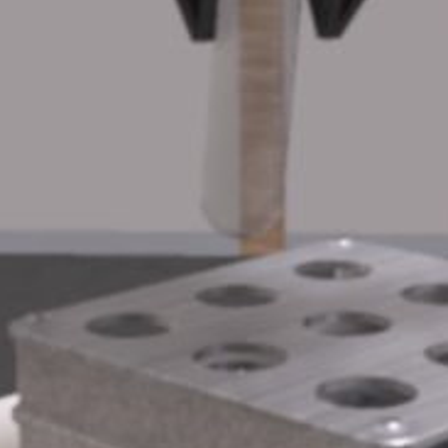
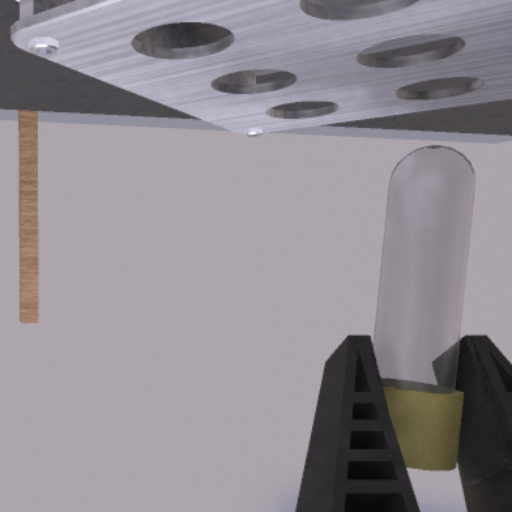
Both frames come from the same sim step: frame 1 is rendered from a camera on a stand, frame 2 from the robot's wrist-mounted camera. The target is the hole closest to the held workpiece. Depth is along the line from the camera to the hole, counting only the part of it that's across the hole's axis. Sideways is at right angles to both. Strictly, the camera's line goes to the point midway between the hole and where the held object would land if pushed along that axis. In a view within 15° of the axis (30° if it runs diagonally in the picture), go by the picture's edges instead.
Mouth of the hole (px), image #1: x=237, y=295
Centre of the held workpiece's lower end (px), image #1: x=238, y=237
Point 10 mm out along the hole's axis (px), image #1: x=237, y=245
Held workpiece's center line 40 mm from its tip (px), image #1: x=256, y=29
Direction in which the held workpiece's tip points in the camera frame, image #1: [-0.08, 0.98, 0.17]
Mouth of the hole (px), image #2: x=437, y=89
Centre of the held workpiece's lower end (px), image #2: x=434, y=146
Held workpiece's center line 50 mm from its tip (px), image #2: x=410, y=389
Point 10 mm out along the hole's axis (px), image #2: x=436, y=139
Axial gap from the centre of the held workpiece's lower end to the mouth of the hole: 11.6 mm
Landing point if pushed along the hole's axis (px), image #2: x=436, y=89
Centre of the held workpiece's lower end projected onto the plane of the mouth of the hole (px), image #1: x=239, y=295

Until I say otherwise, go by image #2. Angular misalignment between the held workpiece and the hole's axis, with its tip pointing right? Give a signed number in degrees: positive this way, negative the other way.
4

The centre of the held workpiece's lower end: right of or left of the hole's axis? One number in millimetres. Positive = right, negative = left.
-0.2

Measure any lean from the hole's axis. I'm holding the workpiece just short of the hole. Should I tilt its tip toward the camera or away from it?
Toward the camera.

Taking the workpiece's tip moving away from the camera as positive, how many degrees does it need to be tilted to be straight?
-4°
